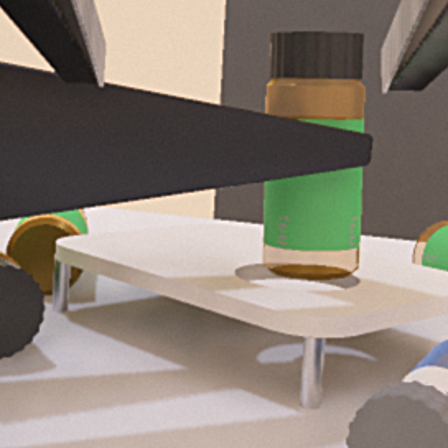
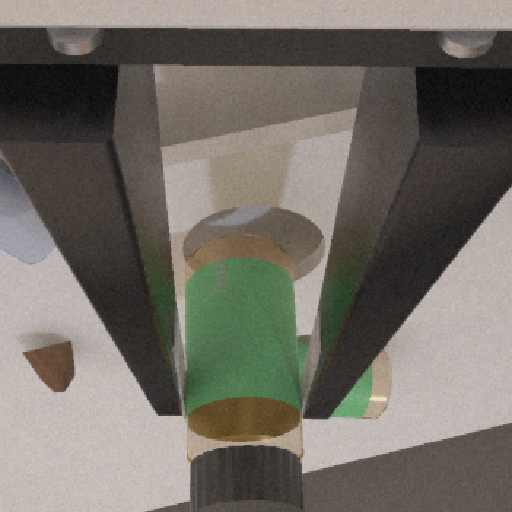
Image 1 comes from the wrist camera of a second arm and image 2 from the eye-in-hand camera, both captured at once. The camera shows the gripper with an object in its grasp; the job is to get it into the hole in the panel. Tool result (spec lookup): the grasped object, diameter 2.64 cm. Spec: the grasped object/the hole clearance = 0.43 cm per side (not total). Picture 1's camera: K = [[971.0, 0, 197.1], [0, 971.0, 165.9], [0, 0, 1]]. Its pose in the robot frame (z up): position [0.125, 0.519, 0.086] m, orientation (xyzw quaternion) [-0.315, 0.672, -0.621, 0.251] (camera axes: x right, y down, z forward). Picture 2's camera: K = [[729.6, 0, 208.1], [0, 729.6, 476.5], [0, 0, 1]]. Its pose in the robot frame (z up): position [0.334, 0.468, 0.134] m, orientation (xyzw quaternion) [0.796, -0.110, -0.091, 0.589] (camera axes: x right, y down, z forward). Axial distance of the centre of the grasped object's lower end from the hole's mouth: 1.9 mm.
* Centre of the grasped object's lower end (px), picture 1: [310, 271]
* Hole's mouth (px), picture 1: [296, 275]
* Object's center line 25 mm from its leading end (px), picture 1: [312, 181]
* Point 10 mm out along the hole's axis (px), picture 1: [299, 240]
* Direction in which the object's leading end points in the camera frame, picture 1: [-0.02, 1.00, 0.09]
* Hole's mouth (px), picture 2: [253, 251]
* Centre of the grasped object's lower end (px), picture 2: [238, 262]
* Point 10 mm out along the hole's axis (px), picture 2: [253, 287]
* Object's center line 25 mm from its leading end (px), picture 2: [241, 352]
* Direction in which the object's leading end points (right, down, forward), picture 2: [-0.02, -0.95, 0.31]
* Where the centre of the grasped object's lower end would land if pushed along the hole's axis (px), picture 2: [238, 255]
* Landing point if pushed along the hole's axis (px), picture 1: [310, 278]
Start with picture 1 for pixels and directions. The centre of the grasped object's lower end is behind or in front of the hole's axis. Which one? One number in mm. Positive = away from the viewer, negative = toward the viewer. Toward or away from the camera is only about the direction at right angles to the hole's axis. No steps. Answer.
-2.0
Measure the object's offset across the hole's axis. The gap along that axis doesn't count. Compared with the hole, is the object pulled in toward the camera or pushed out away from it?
Pulled in
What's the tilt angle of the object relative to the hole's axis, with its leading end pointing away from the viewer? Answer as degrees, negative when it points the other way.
-0.7
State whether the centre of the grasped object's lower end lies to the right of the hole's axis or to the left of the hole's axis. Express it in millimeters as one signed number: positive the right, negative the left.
+3.6
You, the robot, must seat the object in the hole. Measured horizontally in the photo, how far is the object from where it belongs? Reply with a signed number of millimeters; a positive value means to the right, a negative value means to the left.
+3.6 mm
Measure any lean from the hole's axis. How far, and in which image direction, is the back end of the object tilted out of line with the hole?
2.3° to the left
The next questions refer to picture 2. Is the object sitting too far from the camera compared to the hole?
Yes
